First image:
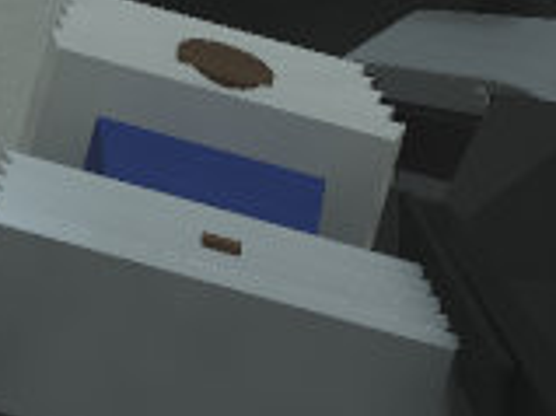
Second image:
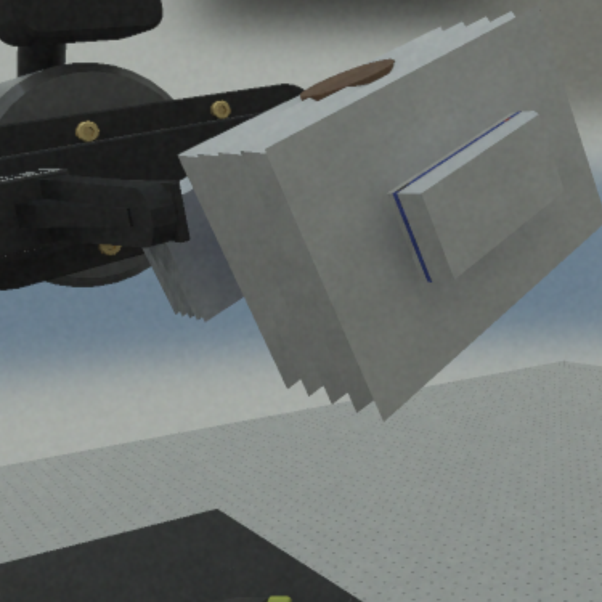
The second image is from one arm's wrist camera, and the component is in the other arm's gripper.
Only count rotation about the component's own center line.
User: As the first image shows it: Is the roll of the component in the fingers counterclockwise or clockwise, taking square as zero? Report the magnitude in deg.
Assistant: Clockwise, 15°
